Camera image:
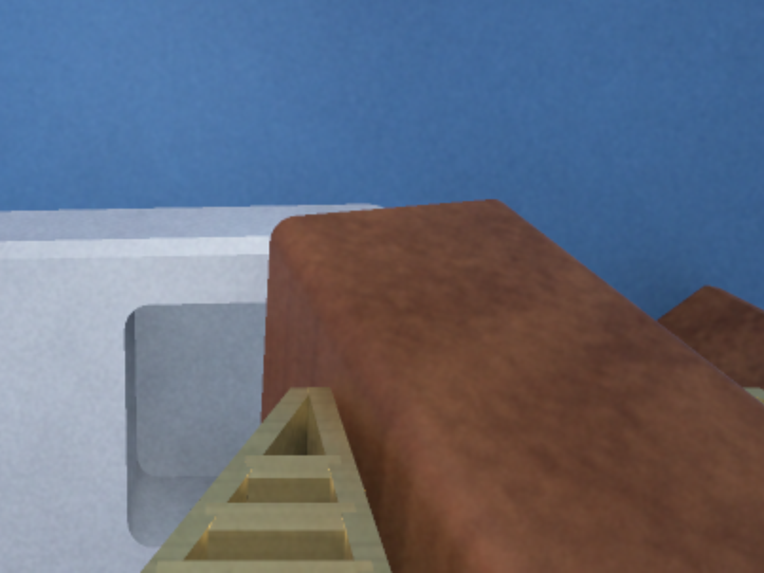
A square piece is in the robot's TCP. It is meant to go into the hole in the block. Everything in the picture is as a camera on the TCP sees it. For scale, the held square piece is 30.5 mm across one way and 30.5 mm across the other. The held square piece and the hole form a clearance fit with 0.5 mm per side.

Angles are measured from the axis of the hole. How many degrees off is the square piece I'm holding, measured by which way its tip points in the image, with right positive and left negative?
-7°

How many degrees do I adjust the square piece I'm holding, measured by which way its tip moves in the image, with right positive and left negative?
7°

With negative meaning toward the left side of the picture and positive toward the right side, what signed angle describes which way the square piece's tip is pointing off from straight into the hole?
-7°

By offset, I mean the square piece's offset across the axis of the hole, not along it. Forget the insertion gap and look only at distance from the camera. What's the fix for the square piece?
Move it away from the camera.

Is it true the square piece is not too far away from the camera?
Yes

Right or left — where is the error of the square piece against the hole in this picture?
Right

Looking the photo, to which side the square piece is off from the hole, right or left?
Right

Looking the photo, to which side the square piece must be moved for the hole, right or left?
Left

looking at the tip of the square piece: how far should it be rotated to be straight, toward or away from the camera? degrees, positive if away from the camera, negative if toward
+17°
